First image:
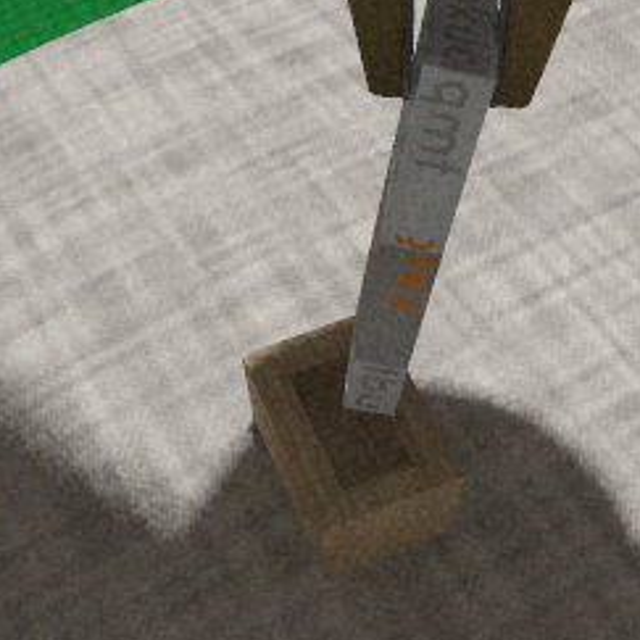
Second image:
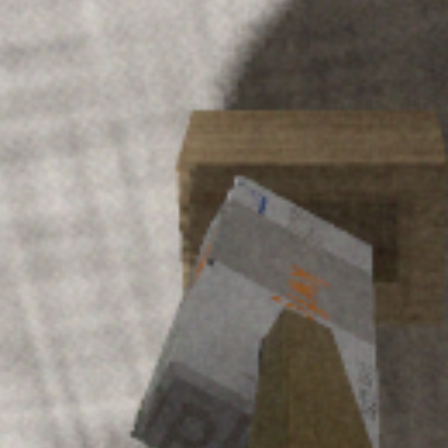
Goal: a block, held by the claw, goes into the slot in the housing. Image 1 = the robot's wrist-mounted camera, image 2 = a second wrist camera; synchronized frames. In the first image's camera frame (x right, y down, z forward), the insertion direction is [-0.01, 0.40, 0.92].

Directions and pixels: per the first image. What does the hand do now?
Swing the block's tail end 9° left and 4° towards the camera, pivoting on its leading end. Turn it 30° counterclockwise, as seen from its tail end. Move the block 4.7 mm left and 5.3 mm towards the camera. Then push it straight in.

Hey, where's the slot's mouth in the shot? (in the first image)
(349, 413)

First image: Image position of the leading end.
(373, 365)

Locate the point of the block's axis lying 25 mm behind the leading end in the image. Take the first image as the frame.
(395, 277)

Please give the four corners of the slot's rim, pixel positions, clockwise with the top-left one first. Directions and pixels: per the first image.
(287, 370), (355, 345), (413, 458), (342, 486)

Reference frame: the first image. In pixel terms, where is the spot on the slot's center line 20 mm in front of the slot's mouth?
(347, 356)

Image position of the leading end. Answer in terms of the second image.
(290, 235)

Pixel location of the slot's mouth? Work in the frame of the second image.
(312, 247)

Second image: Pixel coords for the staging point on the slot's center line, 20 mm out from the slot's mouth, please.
(309, 307)

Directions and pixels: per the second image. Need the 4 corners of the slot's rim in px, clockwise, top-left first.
(223, 206), (400, 205), (399, 287), (226, 287)

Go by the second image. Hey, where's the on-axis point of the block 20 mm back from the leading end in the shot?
(284, 274)

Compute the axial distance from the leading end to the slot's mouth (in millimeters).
8.7

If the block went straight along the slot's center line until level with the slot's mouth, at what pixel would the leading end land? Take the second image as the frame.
(292, 211)

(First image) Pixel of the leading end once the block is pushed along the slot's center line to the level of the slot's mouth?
(372, 389)

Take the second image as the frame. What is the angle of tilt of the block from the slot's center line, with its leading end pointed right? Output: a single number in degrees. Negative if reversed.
1
